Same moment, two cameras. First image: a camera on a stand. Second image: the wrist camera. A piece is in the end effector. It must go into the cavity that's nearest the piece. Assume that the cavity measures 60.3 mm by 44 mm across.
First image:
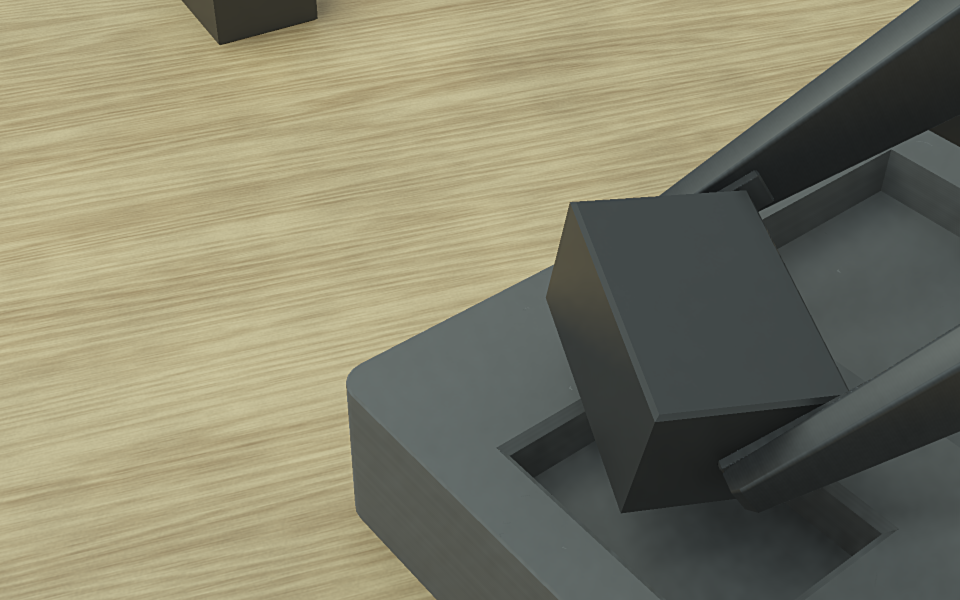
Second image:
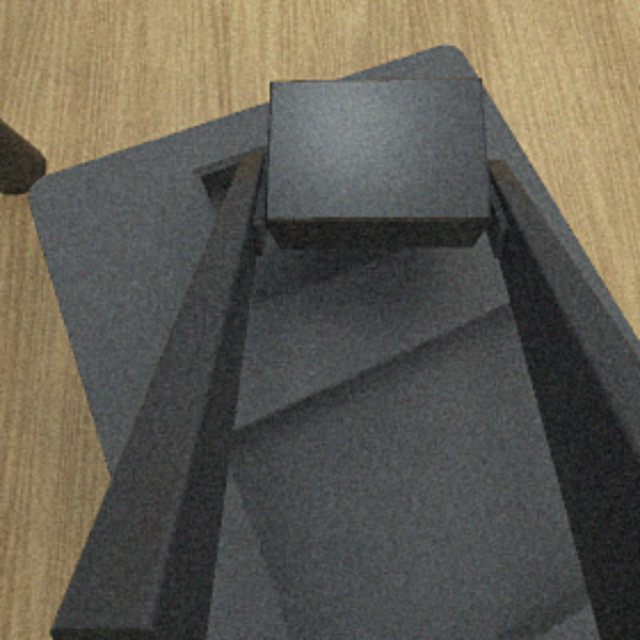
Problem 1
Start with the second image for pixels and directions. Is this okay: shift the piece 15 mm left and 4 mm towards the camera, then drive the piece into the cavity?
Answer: No. Tilt the piece's rear end 6.5° right and 7.1° away from the camera, pivoting on its bottom. Turn it 24.8° counterclockwise, as seen from its rear end. Then make that move, and slide it straight in.
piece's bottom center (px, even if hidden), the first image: (668, 392)
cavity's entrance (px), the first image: (691, 487)
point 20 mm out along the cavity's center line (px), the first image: (703, 416)
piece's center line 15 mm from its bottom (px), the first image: (687, 344)
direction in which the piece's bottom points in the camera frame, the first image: [-0.13, 0.67, 0.73]
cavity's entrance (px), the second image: (318, 200)
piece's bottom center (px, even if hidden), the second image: (374, 185)
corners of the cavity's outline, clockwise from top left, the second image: (199, 173), (375, 111), (437, 227), (252, 304)
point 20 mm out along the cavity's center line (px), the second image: (323, 172)
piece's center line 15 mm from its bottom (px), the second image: (375, 167)
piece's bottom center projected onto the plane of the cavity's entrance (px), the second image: (369, 201)
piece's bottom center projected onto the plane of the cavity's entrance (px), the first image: (663, 432)
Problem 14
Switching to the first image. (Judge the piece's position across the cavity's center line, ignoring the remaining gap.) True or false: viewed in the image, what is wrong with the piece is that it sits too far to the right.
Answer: False
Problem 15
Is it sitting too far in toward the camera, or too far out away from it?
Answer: Too far out away from it
